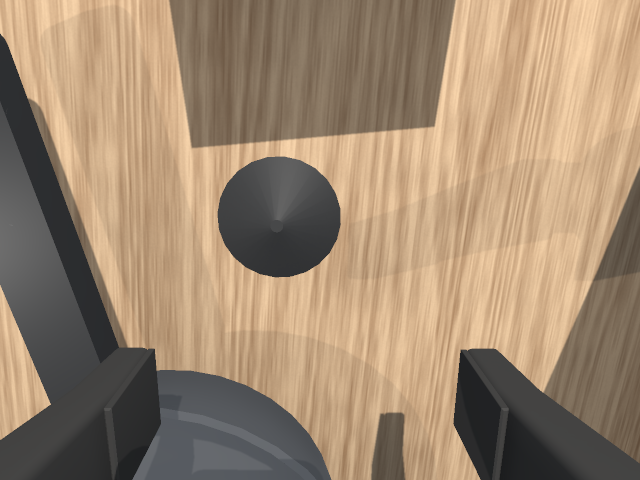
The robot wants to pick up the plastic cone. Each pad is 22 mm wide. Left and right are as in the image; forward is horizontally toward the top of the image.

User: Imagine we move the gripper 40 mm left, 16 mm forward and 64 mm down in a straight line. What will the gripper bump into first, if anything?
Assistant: The pan
